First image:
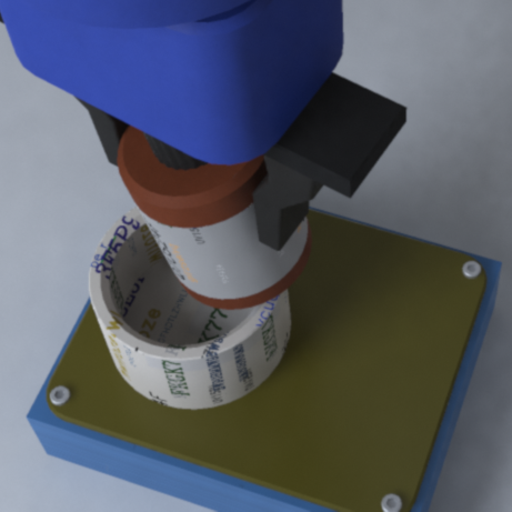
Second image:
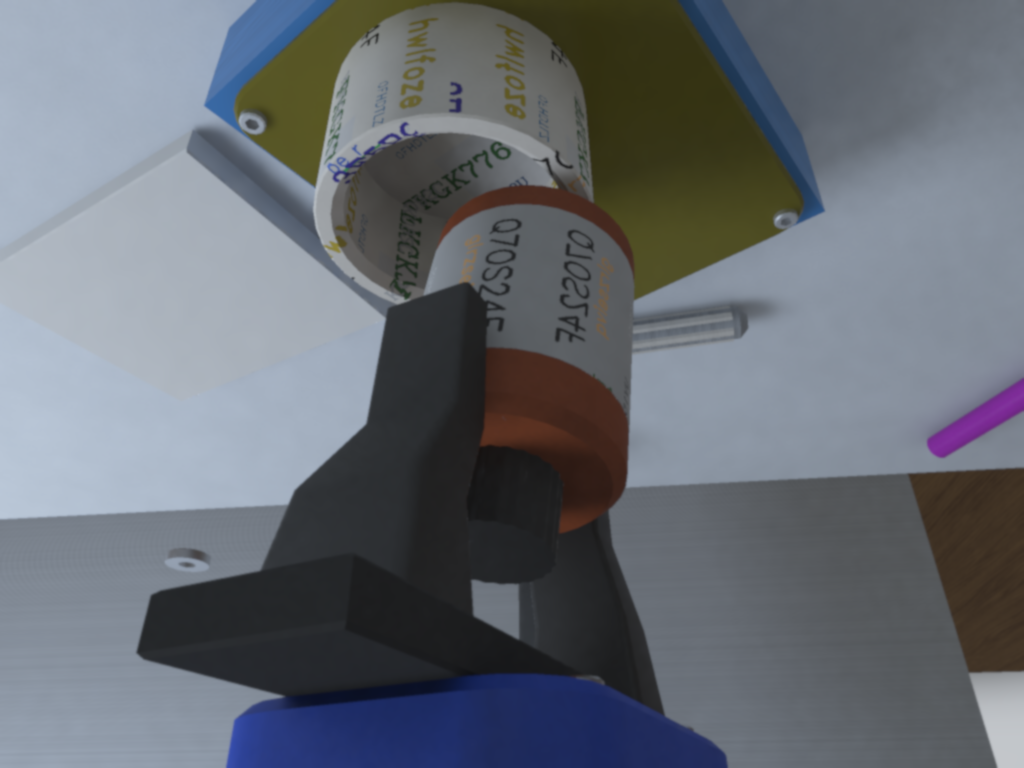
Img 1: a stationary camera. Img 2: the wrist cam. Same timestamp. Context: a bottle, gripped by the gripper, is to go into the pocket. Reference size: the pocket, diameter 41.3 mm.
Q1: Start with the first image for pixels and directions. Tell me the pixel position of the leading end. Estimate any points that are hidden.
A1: (244, 252)

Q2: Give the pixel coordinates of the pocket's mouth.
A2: (186, 271)

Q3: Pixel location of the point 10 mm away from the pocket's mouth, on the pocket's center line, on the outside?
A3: (182, 251)

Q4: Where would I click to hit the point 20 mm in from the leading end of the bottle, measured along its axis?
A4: (224, 209)

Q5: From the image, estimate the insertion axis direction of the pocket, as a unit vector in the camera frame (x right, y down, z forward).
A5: [-0.01, 0.55, 0.83]

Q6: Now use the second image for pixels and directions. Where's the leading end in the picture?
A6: (535, 261)

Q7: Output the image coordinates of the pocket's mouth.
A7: (455, 231)

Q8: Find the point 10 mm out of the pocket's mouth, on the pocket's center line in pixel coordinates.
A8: (453, 272)

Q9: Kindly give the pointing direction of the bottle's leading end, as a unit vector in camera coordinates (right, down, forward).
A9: [0.13, -0.77, 0.63]

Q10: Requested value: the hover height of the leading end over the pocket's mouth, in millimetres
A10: 3.0

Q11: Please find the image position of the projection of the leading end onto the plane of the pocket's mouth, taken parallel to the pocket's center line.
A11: (535, 249)

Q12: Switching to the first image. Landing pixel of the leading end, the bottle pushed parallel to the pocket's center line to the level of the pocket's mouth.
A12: (245, 258)

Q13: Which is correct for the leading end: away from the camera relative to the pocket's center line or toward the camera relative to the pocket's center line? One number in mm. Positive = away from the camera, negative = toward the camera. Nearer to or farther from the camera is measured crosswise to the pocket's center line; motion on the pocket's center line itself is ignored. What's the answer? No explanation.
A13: 0.2

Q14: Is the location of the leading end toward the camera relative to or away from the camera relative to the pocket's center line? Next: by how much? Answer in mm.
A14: 0.2 mm away

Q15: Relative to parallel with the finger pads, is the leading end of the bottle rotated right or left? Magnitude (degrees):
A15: 10° right

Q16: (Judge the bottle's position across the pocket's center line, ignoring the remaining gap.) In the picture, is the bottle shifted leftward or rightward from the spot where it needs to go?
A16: It's shifted rightward.

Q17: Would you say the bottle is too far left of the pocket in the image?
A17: No

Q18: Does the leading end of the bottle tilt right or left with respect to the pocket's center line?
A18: right

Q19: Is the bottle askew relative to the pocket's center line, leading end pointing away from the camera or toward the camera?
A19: toward

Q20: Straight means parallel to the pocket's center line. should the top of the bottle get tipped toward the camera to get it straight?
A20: yes

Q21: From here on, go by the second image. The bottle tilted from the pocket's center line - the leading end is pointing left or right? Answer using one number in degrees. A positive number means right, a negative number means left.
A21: 7

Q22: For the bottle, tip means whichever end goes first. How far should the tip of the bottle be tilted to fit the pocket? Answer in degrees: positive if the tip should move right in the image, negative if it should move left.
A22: -7°
